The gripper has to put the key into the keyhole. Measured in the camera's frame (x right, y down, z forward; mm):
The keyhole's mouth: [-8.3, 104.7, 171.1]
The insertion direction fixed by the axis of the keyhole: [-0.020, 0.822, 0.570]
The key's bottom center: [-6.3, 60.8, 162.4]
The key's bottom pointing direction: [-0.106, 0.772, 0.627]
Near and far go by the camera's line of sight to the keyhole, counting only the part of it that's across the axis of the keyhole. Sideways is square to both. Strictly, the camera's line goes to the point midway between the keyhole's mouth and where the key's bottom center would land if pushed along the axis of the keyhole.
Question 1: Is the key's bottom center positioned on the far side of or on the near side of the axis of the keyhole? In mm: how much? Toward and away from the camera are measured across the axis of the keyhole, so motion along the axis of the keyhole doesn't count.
far side, 17.8 mm

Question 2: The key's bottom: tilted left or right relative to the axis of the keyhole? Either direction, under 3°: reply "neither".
left

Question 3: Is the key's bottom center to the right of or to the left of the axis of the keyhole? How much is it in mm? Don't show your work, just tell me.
right, 2.0 mm

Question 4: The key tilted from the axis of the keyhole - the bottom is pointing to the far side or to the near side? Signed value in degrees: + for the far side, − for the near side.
5
